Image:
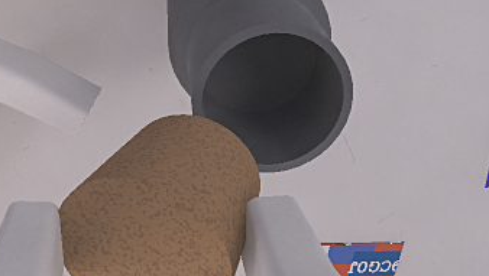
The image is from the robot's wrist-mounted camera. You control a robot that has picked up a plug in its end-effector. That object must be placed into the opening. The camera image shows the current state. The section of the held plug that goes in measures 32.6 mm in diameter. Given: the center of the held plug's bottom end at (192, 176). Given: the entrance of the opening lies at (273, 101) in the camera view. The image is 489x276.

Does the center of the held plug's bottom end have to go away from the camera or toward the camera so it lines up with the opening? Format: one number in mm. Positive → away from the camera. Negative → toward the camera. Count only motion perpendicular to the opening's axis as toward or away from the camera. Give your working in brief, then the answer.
Leading end at (192, 176), opening at (273, 101)
Gap along the axis ≈ 12.6 mm
Pushed straight in, it lands at (190, 149)
Its miss has a component of 28.8 px away from the camera
Scale that way ≈ 3.82 px/mm
Offset = 28.8 / 3.82 = 7.5 mm
Answer: -7.5
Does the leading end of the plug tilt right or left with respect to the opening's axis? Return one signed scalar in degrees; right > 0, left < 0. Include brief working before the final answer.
Leading end at (192, 176)
30 mm back along its center line: (139, 258)
If it were straight, that would be at (198, 260)
The difference has a component of 58.1 px left
At about 5.56 px/mm, that's 58.1 / 5.56 = 10.4 mm
Its tail end leans asin(10.4 / 30) = 20° that way, so its leading end points right
Answer: 20
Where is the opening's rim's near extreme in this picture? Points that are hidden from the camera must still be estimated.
(260, 35)
